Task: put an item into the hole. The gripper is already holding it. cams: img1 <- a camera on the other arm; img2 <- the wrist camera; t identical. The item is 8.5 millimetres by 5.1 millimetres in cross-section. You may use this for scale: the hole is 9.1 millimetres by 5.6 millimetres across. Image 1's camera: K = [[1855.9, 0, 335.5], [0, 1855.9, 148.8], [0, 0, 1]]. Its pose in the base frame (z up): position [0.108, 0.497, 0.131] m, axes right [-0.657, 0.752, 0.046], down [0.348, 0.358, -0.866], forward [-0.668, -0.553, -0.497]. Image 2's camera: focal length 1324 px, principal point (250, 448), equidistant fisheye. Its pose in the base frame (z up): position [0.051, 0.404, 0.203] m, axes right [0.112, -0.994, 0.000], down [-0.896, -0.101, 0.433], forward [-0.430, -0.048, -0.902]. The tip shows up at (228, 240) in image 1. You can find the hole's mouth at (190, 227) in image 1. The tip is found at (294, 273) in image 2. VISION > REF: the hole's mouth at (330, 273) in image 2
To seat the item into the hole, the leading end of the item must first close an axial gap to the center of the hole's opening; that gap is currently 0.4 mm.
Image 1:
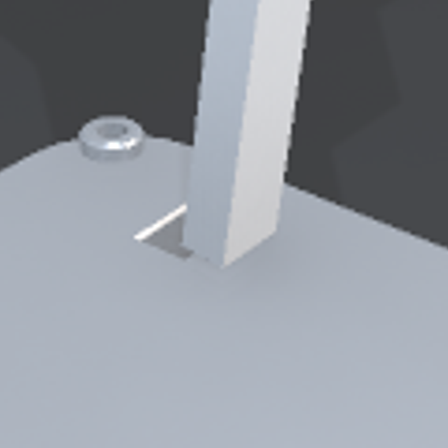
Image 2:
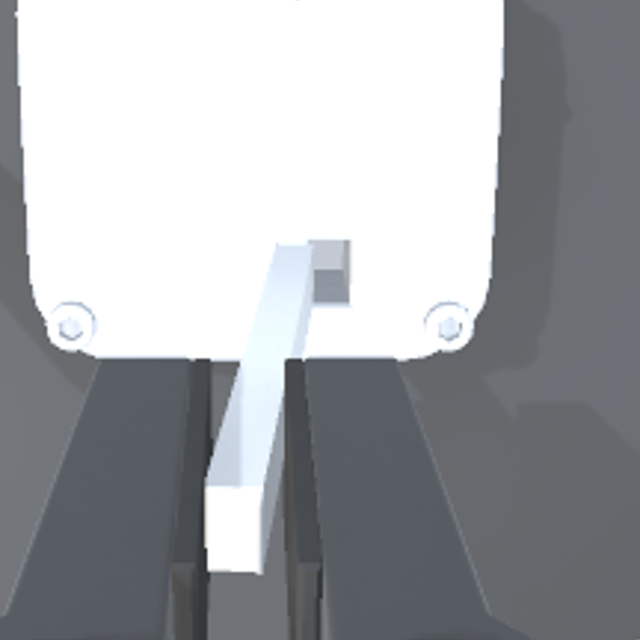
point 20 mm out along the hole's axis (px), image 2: (339, 324)
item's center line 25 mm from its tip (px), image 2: (278, 341)
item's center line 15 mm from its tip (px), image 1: (246, 112)
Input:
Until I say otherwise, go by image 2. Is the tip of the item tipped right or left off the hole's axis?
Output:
right
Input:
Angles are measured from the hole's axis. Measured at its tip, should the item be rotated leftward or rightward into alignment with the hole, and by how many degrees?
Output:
Leftward, 6°
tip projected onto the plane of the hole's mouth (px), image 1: (228, 244)
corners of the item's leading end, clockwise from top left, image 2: (276, 243), (314, 244), (313, 303), (275, 302)
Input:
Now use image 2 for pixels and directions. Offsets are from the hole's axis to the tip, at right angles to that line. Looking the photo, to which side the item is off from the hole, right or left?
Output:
Left
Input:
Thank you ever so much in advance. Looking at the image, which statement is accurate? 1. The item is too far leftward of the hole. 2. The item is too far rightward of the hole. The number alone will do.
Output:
1
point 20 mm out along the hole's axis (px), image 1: (192, 48)
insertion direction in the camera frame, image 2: [0.00, -0.43, 0.90]
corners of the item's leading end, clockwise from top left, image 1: (181, 247), (234, 212), (275, 233), (222, 270)
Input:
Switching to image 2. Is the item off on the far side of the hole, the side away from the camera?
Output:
No
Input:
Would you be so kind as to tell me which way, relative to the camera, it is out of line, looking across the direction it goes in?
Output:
Toward the camera
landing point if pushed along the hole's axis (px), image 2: (294, 272)
